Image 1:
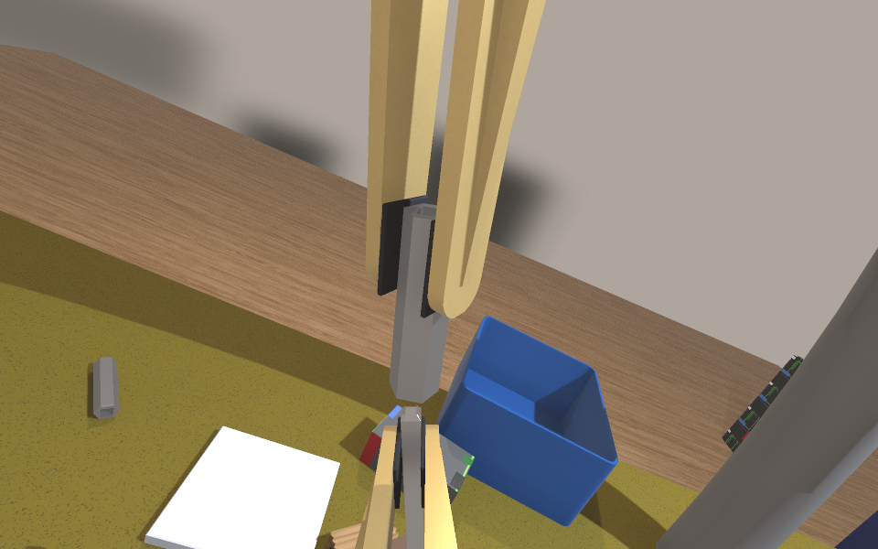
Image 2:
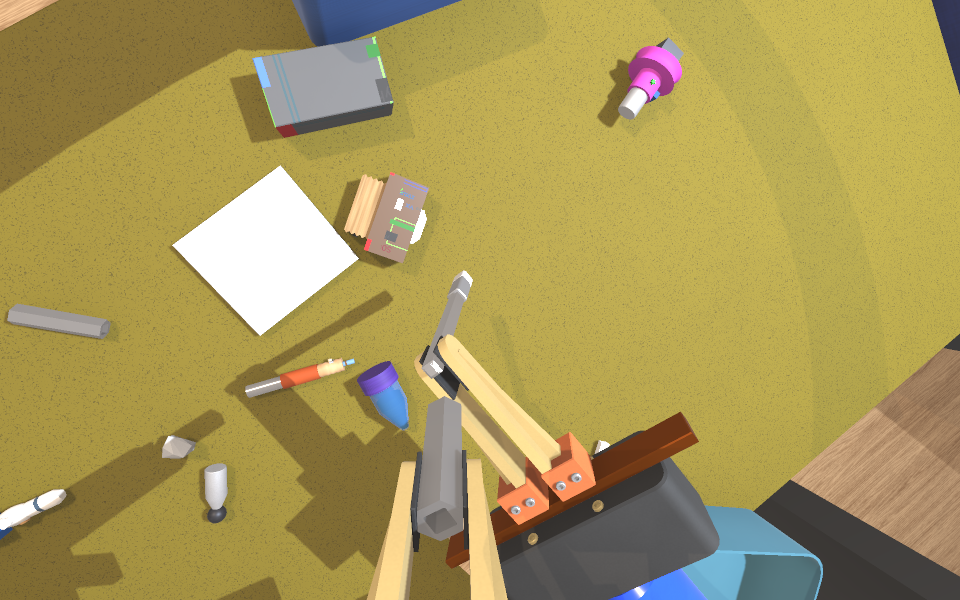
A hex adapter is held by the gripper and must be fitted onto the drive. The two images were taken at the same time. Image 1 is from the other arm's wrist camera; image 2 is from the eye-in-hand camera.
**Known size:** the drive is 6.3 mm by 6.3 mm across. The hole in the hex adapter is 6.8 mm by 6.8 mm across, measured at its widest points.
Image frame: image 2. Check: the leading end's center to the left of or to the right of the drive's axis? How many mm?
right, 9.3 mm

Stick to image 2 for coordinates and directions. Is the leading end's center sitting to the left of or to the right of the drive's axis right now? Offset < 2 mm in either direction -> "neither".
right

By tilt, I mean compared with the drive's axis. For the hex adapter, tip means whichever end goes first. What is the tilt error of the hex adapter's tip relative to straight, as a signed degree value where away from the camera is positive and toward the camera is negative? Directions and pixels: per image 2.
+4°

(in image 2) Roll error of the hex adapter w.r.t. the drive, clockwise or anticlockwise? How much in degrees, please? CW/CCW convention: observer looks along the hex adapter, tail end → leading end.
clockwise, 10°

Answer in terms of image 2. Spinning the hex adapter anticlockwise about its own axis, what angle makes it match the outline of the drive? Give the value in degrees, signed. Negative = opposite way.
10

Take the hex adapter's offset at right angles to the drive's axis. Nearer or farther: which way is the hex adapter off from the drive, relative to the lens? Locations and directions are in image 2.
Farther

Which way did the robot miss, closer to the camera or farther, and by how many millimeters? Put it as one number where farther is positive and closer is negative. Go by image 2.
+4.5 mm

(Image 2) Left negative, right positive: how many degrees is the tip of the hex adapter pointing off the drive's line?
-7°

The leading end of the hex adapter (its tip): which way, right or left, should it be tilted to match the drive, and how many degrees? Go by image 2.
Right, 7°
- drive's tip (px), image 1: (410, 410)
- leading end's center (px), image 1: (413, 386)
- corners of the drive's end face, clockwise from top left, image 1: (403, 405), (419, 404), (418, 416), (402, 416)
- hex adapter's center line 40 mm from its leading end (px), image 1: (429, 252)
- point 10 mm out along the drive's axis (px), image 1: (409, 384)
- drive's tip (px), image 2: (431, 371)
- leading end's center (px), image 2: (444, 412)
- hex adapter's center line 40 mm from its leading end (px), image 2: (441, 493)
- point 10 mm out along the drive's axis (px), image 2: (426, 385)
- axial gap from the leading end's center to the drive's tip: 16.6 mm
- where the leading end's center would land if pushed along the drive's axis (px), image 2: (451, 387)
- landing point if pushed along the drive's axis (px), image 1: (415, 434)

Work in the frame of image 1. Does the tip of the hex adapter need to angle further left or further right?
Further right

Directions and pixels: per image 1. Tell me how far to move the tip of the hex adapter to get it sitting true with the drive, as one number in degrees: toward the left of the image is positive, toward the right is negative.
-7°

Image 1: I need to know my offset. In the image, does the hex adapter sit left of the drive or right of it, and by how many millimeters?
Right of it, 1.0 mm

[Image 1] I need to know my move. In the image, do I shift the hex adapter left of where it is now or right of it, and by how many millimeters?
Left of it, 1.0 mm

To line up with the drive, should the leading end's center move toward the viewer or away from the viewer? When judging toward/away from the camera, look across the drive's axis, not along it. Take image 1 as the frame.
away

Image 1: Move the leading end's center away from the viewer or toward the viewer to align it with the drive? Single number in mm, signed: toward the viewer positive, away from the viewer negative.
-10.2
